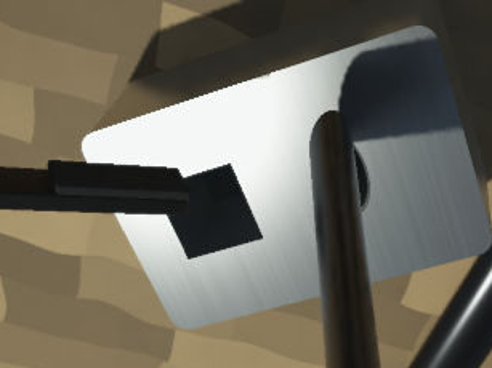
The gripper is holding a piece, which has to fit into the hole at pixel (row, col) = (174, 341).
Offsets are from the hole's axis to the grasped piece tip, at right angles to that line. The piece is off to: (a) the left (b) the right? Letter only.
a

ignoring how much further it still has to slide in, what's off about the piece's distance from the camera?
it's too close

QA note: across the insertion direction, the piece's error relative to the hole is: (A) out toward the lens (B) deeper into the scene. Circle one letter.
A

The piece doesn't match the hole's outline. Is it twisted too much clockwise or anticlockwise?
clockwise

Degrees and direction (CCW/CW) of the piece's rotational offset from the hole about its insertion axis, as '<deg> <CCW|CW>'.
21 CW

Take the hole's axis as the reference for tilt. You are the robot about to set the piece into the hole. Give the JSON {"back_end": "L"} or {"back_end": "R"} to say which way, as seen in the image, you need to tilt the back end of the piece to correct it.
{"back_end": "L"}

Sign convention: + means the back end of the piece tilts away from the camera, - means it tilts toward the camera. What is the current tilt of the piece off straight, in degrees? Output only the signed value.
+14

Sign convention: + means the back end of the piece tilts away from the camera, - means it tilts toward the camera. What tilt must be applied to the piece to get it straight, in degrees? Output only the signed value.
-14
